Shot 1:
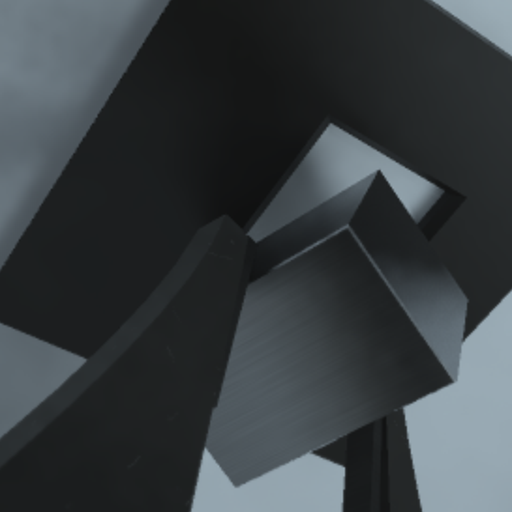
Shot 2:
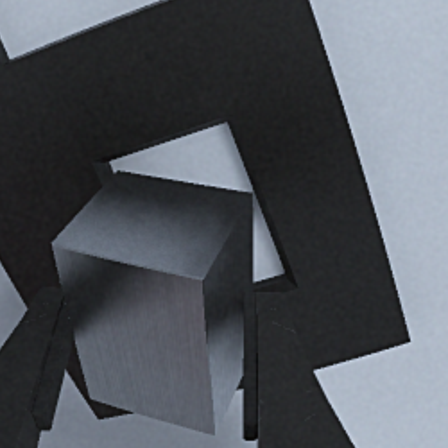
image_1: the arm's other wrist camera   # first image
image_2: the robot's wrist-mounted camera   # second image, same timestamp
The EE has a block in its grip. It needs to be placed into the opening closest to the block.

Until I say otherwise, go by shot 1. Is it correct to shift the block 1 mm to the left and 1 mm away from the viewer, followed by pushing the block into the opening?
Not yet. That move goes the wrong way. Swing the block's rear end 15° to the right and 12° away from the viewer, pivoting on its leading end. Twist it 19° anticlockwise, as seen from its rear end. Shift the block 1 mm to the right and 1 mm away from the viewer. Then push it straight in.
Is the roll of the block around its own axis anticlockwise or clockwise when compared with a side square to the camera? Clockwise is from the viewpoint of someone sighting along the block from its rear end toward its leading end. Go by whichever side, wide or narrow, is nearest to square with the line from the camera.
Clockwise
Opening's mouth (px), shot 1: (330, 244)
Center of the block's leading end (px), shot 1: (328, 287)
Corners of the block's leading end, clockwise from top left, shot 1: (197, 277), (379, 168), (467, 298), (282, 394)
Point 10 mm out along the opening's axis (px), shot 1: (332, 275)
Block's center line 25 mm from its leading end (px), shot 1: (289, 363)
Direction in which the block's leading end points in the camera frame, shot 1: [0.18, -0.25, 0.95]
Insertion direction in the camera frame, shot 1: [-0.10, -0.43, 0.90]
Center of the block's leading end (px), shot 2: (189, 264)
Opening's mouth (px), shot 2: (198, 228)
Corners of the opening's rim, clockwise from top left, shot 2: (102, 166), (226, 125), (288, 284), (175, 315)
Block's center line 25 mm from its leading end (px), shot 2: (139, 346)
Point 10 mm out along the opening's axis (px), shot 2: (196, 251)
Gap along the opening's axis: 14 mm
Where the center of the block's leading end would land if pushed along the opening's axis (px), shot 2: (194, 230)
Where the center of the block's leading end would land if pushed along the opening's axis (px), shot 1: (325, 242)
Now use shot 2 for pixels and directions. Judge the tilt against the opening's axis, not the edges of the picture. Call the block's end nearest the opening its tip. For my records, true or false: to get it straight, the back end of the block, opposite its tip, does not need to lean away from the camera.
True
